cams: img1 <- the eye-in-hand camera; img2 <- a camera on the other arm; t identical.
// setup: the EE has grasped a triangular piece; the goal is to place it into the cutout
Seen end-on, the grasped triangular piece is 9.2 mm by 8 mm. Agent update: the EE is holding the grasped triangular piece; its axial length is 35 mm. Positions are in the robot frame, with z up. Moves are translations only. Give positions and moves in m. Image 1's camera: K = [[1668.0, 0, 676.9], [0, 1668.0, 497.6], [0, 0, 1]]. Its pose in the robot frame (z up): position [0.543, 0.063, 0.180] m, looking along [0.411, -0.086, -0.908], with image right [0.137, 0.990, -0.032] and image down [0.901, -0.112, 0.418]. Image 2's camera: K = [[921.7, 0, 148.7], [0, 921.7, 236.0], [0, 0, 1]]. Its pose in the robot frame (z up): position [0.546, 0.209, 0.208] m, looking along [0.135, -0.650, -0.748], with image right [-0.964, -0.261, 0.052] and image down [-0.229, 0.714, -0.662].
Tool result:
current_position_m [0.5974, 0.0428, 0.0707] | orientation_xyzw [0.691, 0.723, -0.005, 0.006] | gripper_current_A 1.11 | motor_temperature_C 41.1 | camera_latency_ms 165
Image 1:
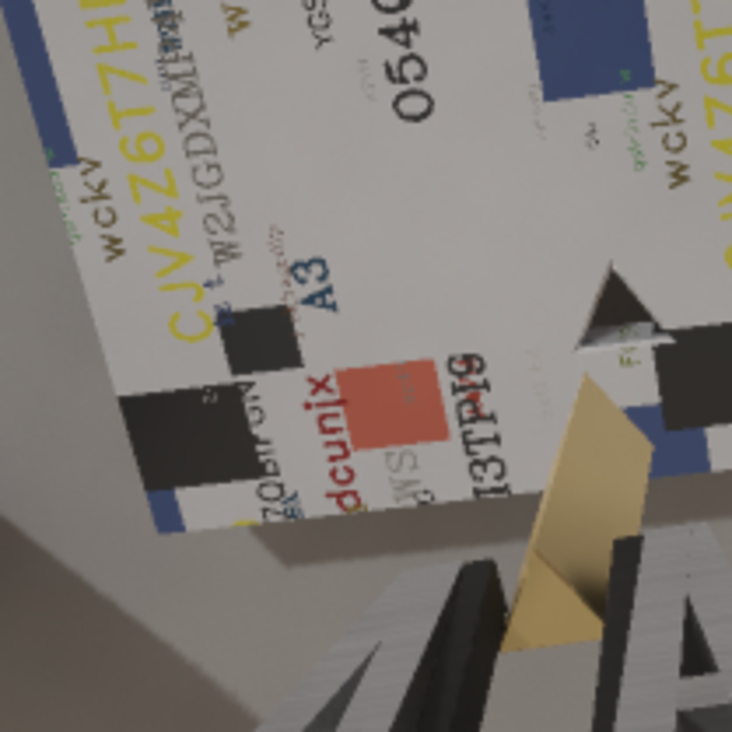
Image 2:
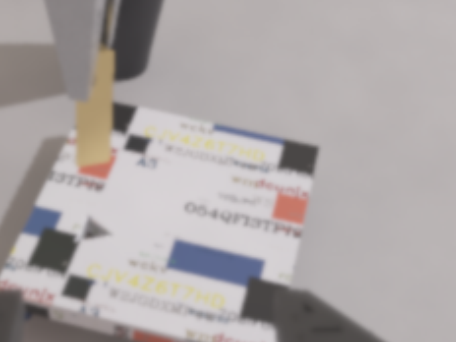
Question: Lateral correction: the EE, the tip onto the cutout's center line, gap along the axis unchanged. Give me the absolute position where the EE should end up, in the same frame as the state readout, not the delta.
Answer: [0.5967, 0.0432, 0.0707]
